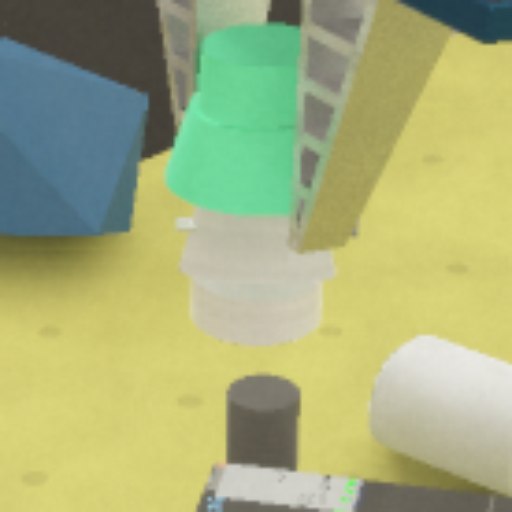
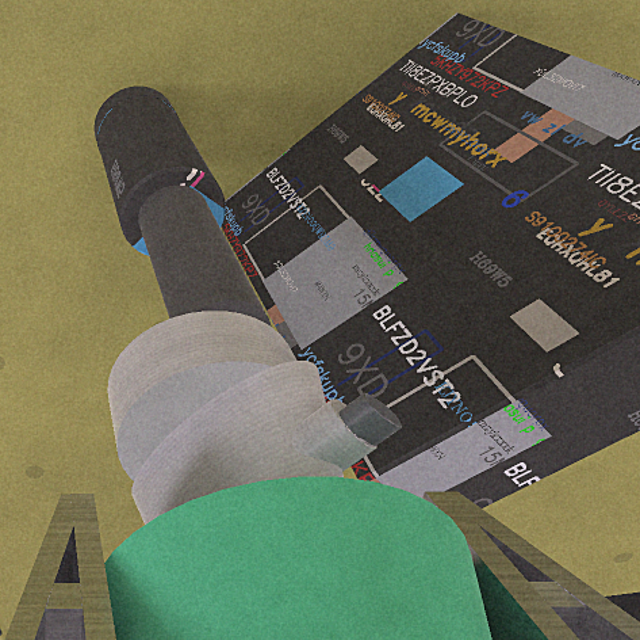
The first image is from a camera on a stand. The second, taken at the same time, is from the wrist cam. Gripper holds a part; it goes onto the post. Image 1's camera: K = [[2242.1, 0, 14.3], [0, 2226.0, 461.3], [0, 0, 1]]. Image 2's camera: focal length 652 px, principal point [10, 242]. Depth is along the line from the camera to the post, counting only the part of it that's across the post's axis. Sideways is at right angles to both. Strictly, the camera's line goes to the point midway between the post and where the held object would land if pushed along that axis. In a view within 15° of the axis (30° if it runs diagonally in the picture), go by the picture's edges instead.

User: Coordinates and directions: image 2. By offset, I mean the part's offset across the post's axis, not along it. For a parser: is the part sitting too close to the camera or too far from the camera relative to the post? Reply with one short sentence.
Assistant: It is too close to the camera.
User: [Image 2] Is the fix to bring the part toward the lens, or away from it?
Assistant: Away from the lens, 4.8 mm.
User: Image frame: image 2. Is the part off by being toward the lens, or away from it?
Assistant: Toward the lens, 4.8 mm.
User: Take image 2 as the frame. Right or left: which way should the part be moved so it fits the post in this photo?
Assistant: right
